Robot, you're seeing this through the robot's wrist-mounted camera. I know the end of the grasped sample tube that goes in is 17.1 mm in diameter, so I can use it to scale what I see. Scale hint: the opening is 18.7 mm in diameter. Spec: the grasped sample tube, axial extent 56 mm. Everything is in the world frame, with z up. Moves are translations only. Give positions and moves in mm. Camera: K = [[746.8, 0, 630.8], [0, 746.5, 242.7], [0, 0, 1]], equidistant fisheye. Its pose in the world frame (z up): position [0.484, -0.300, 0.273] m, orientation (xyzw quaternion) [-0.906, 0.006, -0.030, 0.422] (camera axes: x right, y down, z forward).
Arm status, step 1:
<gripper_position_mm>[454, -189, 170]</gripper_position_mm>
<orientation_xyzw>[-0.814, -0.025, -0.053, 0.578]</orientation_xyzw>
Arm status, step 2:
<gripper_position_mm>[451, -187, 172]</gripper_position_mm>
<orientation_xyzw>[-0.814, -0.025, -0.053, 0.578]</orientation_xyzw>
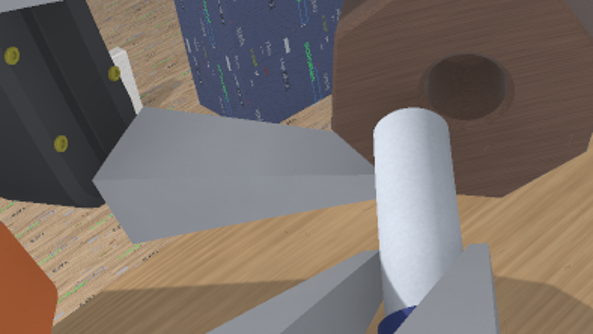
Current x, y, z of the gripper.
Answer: [451, -187, 172]

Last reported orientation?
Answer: [-0.814, -0.025, -0.053, 0.578]

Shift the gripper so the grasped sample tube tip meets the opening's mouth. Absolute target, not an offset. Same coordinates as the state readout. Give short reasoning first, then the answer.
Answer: Now at [451, -187, 172]
Move by [13, 5, 7]
x: 451 + 13 = 464
y: -187 + 5 = -182
z: 172 + 7 = 179
=> [464, -182, 179]
